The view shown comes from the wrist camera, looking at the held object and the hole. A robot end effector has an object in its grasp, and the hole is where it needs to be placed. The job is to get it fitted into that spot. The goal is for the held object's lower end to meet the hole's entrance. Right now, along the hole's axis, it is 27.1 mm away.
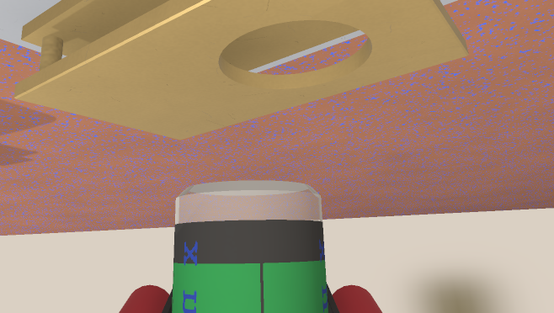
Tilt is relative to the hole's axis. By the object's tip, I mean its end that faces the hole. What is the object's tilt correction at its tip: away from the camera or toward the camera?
The tip needs 2° away from the camera.

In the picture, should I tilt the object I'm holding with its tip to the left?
Yes

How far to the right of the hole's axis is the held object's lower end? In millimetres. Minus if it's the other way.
-12.1

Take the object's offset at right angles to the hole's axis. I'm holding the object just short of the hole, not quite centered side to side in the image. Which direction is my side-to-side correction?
Rightward.

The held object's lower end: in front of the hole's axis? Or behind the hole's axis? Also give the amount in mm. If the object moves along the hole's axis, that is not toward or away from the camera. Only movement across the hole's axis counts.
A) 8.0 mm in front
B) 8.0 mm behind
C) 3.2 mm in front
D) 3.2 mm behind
D

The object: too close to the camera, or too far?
Too far
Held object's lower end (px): [248, 189]
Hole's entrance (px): [294, 60]
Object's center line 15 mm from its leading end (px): [249, 265]
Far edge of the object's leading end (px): [252, 195]
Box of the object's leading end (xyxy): [186, 180, 310, 195]
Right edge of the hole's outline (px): [370, 53]
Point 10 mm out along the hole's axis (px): [298, 102]
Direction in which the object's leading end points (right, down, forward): [-0.02, -0.96, 0.29]
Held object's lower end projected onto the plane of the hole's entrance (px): [241, 70]
